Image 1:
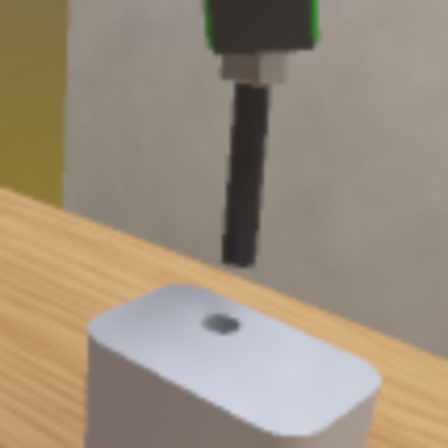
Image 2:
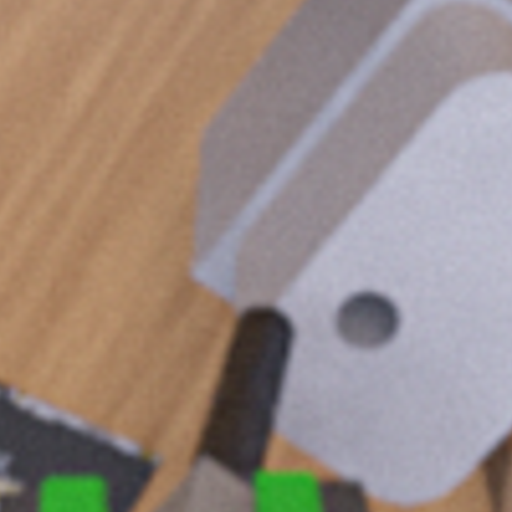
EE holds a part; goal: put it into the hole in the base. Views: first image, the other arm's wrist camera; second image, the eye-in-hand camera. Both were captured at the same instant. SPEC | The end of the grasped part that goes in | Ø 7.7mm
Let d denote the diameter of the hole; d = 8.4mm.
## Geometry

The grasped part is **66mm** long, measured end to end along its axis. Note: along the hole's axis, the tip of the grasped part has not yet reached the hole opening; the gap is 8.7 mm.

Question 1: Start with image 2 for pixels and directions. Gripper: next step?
Swing the part's rear end 7.7° to the right, pivoting on its tip. Move the part 12.8 mm to the right and 3.9 mm away from the viewer. Then slide it straight in.
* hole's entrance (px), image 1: [220, 324]
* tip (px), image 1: [238, 261]
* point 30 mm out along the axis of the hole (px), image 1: [235, 191]
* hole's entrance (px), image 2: [367, 320]
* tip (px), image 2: [264, 332]
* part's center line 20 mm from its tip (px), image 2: [241, 415]
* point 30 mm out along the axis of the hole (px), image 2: [386, 438]
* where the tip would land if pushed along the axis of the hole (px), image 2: [263, 302]
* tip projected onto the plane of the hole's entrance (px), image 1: [234, 297]

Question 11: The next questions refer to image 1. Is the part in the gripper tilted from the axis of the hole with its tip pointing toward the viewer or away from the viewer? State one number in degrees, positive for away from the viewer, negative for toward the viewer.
-7.6
